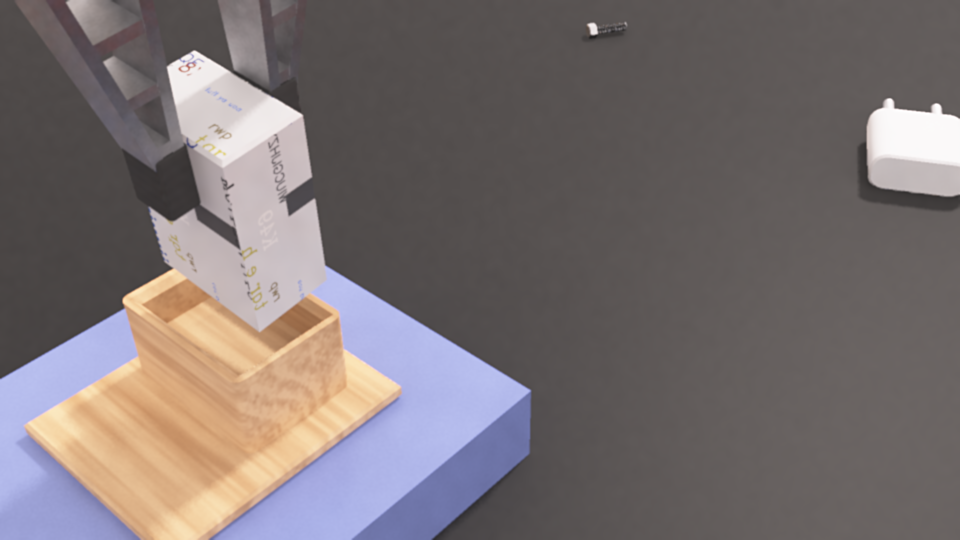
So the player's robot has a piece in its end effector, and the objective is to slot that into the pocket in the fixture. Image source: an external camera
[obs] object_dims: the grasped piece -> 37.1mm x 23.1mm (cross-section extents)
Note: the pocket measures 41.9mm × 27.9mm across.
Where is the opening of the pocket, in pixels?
(230, 306)
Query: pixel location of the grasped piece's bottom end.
(245, 273)
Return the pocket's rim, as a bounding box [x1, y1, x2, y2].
[139, 251, 322, 370]
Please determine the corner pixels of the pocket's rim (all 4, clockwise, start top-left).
(139, 298), (223, 251), (322, 314), (237, 370)
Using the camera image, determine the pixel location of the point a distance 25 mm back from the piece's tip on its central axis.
(229, 203)
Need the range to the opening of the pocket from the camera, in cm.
29.8 cm
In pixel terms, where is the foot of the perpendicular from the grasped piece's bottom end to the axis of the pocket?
(224, 277)
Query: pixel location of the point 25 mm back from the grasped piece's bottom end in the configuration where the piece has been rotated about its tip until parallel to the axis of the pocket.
(231, 193)
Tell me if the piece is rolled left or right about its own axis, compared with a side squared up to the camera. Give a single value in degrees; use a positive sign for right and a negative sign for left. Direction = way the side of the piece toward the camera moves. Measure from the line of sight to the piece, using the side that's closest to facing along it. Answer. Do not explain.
32
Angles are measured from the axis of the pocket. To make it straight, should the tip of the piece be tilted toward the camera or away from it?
The tip should be tilted 8° toward the camera.
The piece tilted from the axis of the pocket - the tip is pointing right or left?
right
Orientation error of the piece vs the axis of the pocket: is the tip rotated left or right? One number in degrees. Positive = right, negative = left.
2
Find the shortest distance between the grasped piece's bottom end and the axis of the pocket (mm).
5.5
